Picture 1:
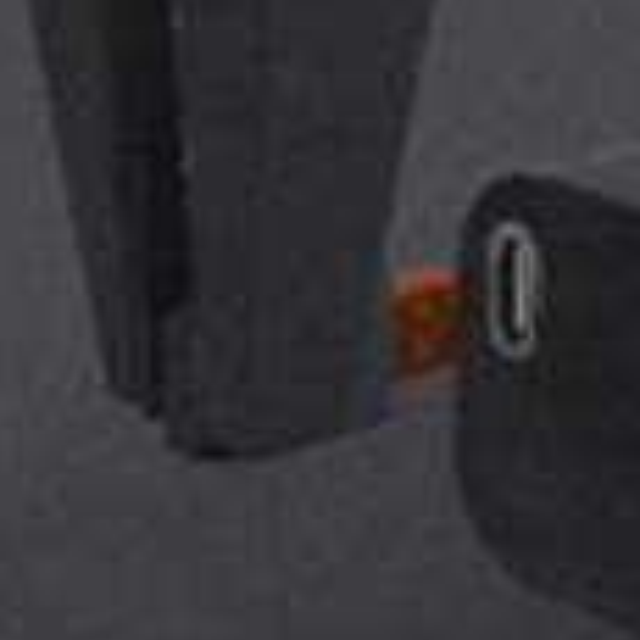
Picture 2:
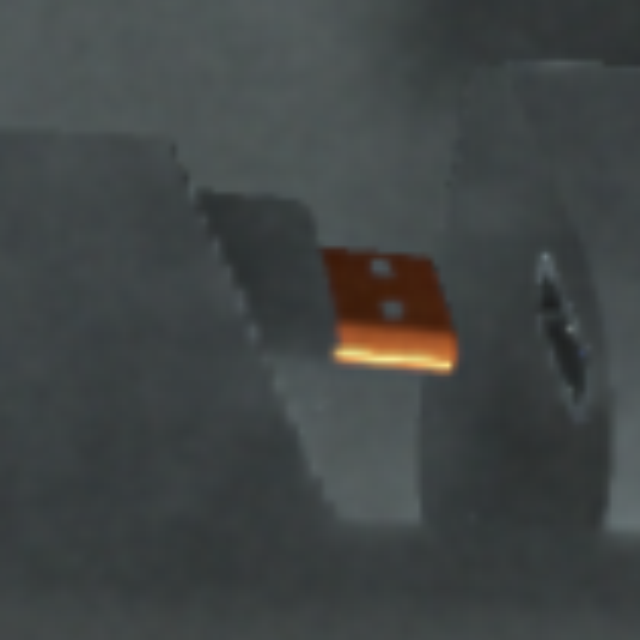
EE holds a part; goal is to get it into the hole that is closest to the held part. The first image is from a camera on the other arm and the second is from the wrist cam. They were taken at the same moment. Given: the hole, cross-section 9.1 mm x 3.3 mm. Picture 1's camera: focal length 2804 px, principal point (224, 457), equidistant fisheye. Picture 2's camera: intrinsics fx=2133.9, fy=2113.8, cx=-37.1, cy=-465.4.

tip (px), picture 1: (444, 315)
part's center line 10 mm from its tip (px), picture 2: (265, 296)
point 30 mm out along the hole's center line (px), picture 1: (214, 378)

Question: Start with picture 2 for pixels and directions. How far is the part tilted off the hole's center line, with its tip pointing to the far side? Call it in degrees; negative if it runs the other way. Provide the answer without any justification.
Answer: 1
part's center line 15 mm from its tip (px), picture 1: (289, 358)
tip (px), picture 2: (442, 312)
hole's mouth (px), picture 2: (562, 337)
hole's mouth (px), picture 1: (512, 290)
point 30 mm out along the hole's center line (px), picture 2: (26, 316)
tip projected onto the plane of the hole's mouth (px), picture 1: (506, 297)

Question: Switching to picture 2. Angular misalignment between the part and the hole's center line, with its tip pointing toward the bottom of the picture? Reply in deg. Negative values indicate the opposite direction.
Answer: 3
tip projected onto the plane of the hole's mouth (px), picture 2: (560, 317)
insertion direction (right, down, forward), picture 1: [0.79, -0.25, 0.57]

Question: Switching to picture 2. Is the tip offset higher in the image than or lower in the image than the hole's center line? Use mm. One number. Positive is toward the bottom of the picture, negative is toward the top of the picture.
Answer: -1.0

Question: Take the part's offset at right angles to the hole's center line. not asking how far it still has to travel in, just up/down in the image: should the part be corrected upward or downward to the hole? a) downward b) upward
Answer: a
